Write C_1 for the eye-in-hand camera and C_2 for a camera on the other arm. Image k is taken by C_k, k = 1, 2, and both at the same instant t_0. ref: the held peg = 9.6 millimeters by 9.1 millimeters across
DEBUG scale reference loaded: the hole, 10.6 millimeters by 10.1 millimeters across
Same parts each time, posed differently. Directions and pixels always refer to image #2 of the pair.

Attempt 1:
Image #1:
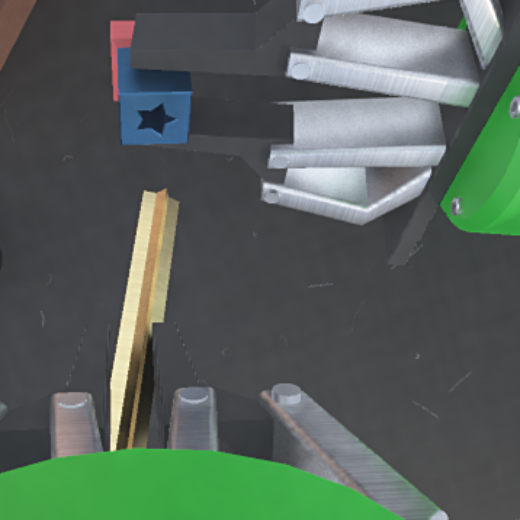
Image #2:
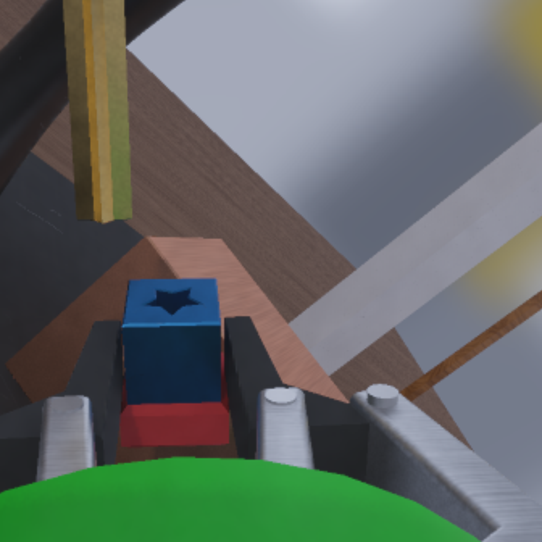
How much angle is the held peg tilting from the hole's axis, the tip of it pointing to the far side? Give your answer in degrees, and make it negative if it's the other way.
-10
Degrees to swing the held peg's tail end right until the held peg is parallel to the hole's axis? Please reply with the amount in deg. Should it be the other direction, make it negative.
-1
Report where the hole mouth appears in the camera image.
(172, 299)
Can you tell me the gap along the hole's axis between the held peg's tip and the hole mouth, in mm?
17 mm

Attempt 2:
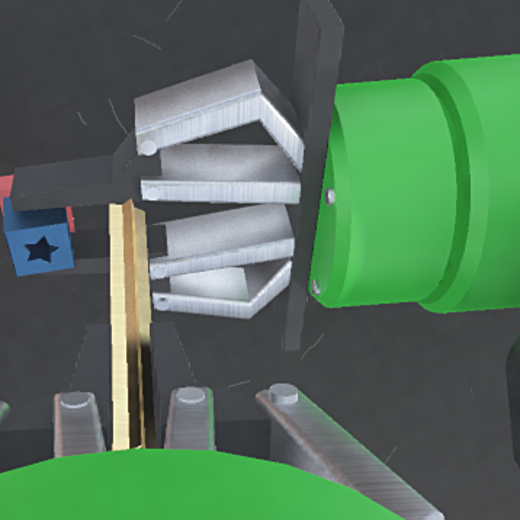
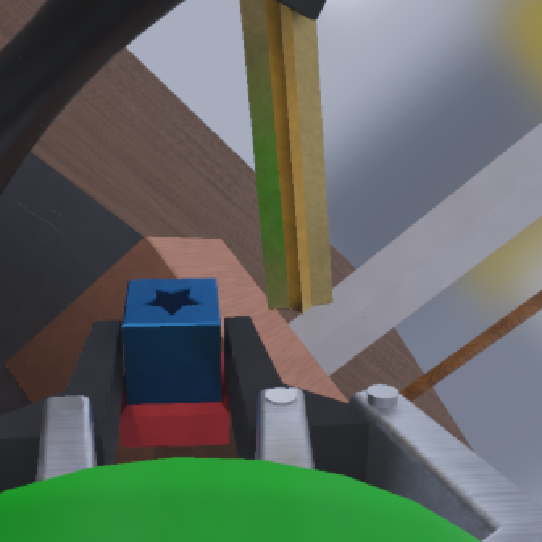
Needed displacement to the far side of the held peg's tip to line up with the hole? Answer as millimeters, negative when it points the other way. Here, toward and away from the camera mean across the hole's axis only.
24
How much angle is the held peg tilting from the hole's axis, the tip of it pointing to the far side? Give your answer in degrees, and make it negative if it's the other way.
-8
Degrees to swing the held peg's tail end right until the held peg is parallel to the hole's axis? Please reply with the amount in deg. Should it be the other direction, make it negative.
6
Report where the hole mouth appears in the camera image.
(172, 299)
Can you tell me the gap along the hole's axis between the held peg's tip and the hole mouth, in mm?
12 mm
